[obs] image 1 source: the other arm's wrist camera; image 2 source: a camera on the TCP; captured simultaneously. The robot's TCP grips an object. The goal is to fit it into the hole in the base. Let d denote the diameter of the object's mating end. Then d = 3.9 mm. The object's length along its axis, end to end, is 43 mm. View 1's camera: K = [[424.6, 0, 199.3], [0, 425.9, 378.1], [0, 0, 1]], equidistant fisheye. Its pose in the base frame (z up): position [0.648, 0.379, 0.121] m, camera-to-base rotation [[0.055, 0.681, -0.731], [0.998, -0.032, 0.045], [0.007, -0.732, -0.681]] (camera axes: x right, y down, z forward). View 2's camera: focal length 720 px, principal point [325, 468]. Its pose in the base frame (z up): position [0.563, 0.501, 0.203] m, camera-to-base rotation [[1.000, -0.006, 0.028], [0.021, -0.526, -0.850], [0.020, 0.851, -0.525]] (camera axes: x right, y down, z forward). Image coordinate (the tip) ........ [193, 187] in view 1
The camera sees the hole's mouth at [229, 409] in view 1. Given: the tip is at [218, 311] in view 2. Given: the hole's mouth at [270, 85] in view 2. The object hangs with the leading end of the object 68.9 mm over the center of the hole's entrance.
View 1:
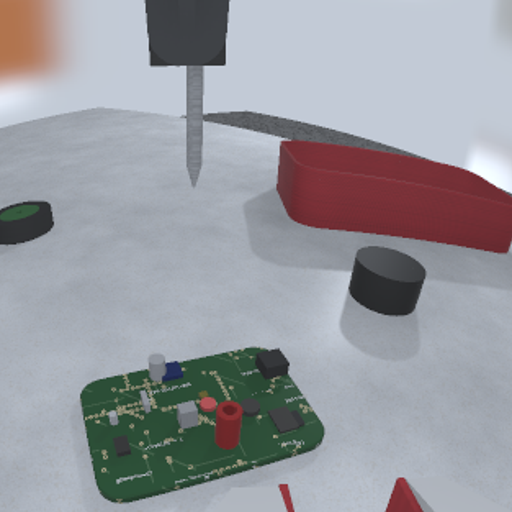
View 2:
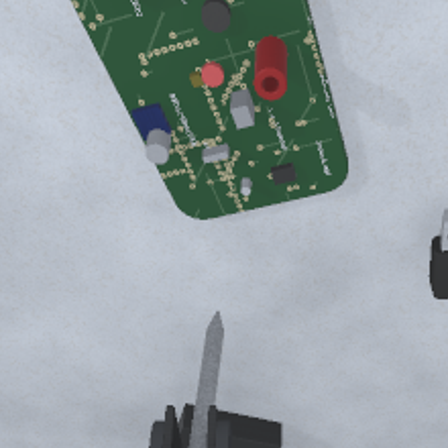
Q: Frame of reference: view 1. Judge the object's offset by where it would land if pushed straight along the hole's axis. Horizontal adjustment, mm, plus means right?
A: 12 mm
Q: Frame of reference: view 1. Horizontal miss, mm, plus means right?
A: -12 mm
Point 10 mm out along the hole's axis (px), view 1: [231, 387]
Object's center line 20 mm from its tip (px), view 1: [194, 108]
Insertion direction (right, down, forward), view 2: [-0.02, -0.85, 0.53]
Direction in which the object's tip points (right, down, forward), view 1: [-0.01, 0.76, 0.65]
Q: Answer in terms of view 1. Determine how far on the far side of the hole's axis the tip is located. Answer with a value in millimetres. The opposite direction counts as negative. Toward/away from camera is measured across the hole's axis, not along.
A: 10
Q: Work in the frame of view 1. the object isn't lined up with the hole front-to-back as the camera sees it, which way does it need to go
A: forward, toward the camera
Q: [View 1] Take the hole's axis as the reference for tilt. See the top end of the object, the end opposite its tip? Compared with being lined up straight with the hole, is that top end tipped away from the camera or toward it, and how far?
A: Away from the camera, 2 degrees.
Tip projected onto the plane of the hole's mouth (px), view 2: [233, 125]
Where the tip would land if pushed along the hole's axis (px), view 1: [194, 387]
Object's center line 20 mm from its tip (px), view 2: [208, 381]
